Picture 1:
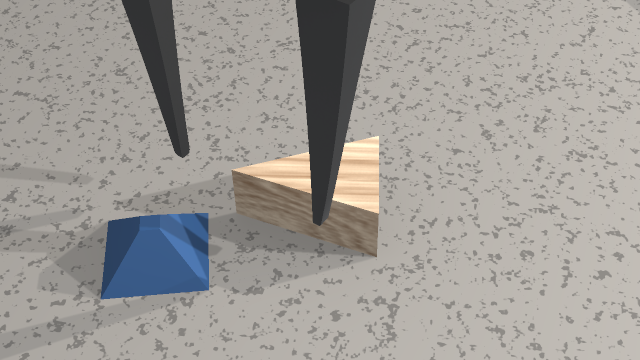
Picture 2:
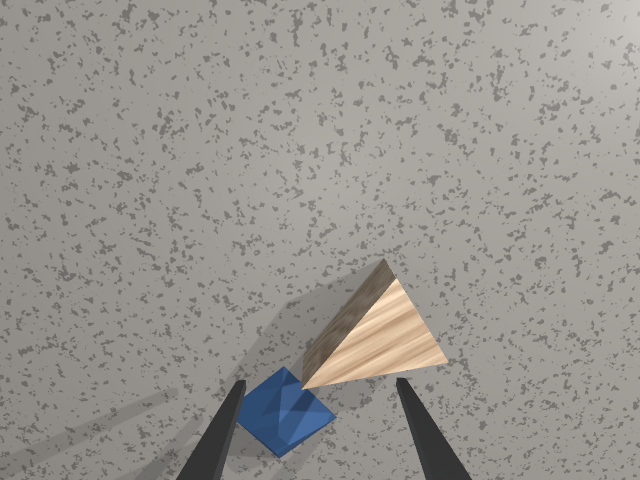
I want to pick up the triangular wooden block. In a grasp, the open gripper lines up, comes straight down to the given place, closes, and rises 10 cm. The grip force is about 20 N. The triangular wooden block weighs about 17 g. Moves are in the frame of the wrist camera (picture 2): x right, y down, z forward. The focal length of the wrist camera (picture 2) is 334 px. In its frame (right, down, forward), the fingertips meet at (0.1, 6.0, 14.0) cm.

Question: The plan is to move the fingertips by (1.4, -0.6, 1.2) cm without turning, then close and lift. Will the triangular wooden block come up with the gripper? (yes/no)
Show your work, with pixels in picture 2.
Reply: Open fingertips: (283, 358) and (421, 356)
Their height above the table: 0.7 cm
Way in: clear.
The fingers overlap it by 1.8 cm from their tips.
Width at the pads: 1.8 cm
Once gripped, the pads press on it about 20° from head-on.
Weight: about 17 g
Center of mass: (376, 329), 2.7 cm horizontally from the middle of where it's gripped
The pads can hold that.
Answer: yes
